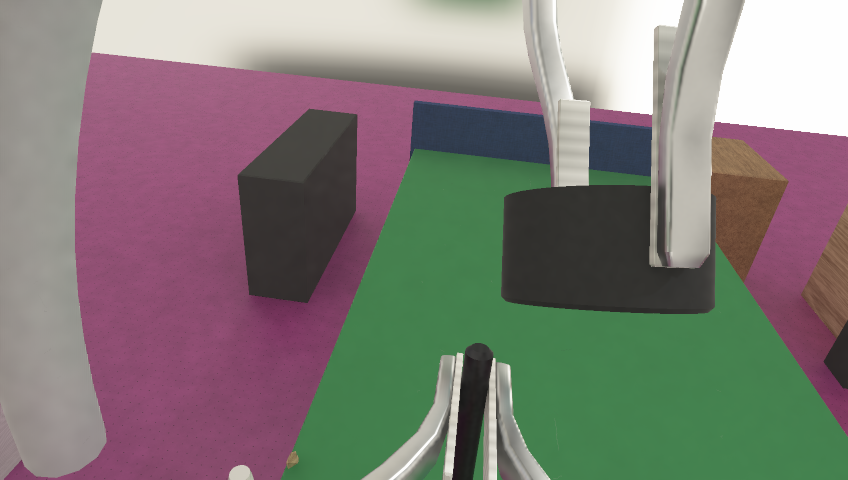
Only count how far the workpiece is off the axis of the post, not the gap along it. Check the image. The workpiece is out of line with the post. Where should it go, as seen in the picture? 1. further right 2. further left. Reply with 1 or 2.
2
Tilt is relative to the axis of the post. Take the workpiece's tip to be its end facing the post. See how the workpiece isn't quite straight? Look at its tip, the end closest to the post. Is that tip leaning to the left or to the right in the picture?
Right
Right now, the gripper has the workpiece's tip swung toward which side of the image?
Right
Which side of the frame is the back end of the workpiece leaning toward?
Left
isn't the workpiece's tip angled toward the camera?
yes
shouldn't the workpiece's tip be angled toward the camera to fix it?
no
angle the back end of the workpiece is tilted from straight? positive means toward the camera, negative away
-23°
